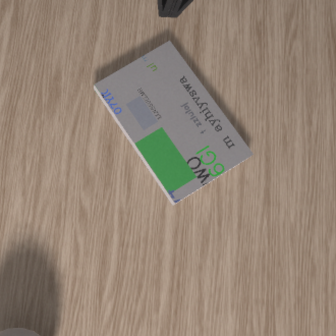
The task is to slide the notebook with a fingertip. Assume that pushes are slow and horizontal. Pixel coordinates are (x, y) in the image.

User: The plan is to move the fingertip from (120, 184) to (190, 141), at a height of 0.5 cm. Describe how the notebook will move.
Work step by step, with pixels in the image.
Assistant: In the image, it goes mostly right.
The center of mass is at (171, 120).
The push's line passes below the center of mass.
Pushing right, below the center of mass, turns it counterclockwise.
Answer: It slides, and turns counterclockwise by about 30° (seen from above).
